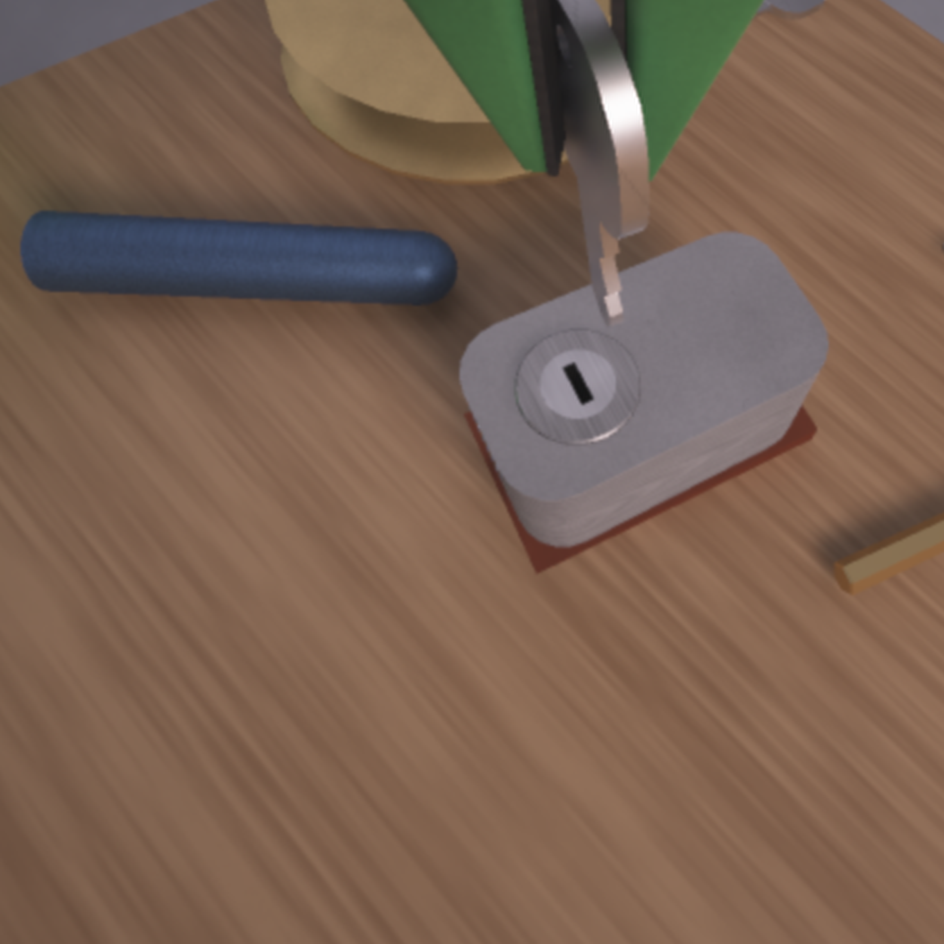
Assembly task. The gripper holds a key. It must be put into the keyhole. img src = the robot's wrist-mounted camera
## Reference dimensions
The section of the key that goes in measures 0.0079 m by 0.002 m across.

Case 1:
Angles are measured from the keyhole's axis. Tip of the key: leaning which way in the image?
Right
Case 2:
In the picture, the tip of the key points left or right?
right
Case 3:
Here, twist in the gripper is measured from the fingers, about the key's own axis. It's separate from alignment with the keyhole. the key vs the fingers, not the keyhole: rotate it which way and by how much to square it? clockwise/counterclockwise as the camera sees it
clockwise, 29°
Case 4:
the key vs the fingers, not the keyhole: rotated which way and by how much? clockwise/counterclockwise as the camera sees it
counterclockwise, 29°
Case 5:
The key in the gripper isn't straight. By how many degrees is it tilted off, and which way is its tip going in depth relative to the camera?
2°, tip toward the camera
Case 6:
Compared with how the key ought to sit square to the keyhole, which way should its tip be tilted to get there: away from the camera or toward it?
Away from the camera
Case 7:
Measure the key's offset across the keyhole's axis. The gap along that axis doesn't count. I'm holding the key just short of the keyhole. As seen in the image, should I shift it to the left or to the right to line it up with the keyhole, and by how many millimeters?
To the left, 6 mm
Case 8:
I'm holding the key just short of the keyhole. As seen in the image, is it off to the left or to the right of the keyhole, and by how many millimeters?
To the right, 6 mm
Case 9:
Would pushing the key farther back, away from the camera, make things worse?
No
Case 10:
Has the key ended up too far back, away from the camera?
No
